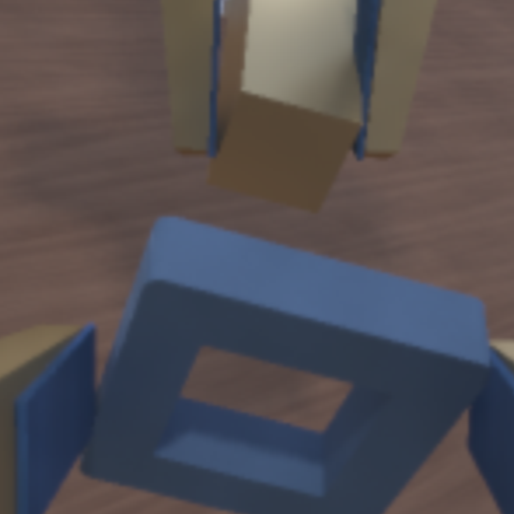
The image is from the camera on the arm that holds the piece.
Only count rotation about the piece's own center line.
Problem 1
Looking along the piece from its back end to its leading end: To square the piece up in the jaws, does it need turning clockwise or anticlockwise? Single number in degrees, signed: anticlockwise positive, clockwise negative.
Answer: 18

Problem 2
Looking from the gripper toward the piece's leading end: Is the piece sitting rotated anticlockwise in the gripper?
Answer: no

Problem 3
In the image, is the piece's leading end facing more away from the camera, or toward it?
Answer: away

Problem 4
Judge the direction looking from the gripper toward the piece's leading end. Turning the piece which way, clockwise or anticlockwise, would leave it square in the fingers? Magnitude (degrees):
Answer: anticlockwise, 18°
